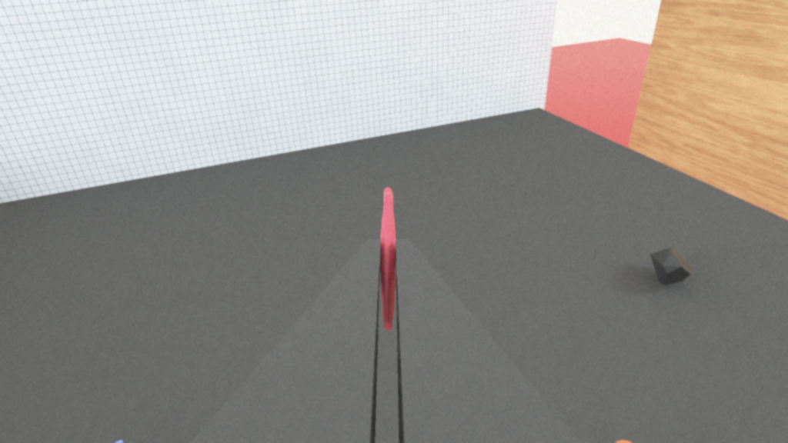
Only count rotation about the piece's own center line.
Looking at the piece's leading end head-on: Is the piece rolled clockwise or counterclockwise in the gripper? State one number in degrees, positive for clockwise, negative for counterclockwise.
+17
